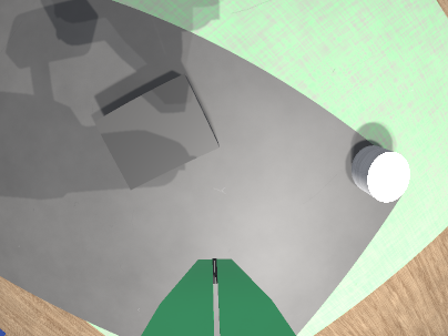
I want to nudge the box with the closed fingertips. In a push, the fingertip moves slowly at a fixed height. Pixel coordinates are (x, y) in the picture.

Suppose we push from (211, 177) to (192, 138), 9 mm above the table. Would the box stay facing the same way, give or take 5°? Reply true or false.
false
